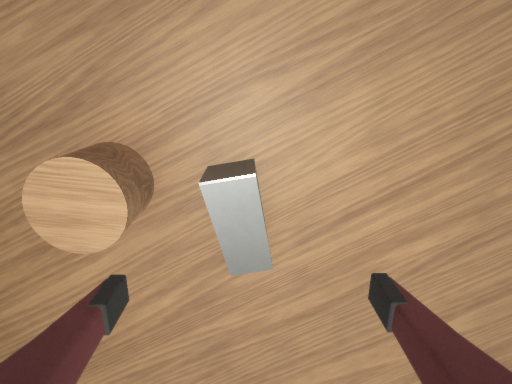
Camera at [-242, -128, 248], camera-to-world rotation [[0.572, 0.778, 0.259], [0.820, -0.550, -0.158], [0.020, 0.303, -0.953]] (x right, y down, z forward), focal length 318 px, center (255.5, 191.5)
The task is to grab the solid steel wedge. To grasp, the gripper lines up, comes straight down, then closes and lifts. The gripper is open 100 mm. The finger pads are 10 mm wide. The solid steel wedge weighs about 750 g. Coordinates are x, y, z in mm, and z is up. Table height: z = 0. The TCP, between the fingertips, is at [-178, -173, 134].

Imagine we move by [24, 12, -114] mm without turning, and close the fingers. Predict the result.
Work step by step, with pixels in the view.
Open fingertips: [215, 214] and [345, 214]
Their height above the table: 19 mm
Way in: a finger hits the solid steel wedge at [209, 215].
Answer: A finger hits the solid steel wedge on the way in.
